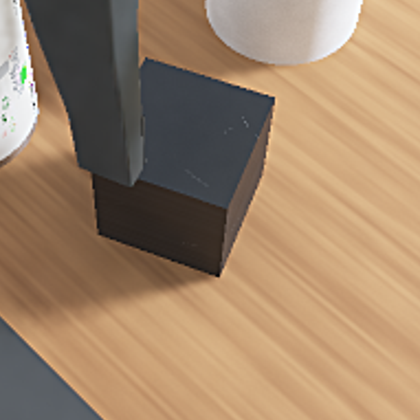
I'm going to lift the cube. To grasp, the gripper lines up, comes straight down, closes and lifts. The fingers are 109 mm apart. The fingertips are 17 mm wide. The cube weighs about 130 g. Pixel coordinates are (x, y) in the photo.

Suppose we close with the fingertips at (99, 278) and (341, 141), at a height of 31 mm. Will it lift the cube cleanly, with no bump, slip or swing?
No
